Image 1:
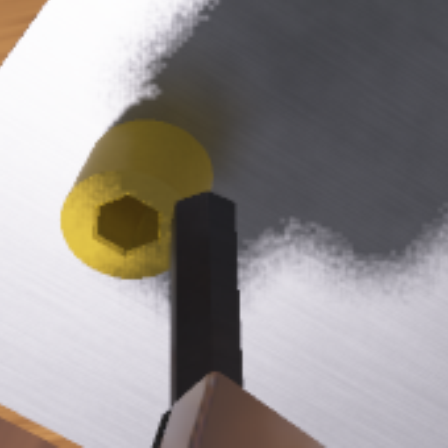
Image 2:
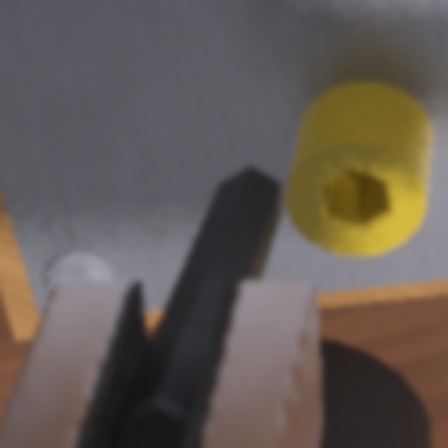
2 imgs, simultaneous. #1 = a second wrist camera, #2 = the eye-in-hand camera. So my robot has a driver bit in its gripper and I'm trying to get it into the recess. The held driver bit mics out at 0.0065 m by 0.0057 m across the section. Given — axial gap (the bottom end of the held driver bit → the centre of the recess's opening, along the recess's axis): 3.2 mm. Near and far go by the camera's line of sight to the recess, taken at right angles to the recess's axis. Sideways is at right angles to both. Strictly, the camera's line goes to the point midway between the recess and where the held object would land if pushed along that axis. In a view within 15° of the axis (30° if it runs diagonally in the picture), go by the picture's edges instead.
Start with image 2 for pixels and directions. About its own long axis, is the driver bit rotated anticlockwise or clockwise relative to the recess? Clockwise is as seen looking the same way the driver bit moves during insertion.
clockwise
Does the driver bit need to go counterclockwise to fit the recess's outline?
Yes
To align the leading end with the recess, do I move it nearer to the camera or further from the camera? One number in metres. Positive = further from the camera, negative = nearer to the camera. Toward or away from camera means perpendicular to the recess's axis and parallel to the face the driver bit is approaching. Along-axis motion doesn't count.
0.001
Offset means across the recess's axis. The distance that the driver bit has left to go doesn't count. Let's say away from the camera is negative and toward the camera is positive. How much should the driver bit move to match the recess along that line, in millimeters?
-1 mm
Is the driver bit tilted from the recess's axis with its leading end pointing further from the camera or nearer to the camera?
further
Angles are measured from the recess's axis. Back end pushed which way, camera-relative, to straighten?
Away from the camera.
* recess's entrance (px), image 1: [127, 225]
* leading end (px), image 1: [202, 210]
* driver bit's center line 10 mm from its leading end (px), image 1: [204, 297]
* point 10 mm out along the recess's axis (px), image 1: [97, 294]
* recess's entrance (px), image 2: [355, 200]
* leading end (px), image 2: [250, 198]
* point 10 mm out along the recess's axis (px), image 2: [342, 283]
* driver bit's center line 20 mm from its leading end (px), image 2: [208, 308]
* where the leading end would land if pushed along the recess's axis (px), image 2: [257, 173]
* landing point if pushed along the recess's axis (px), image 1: [210, 189]
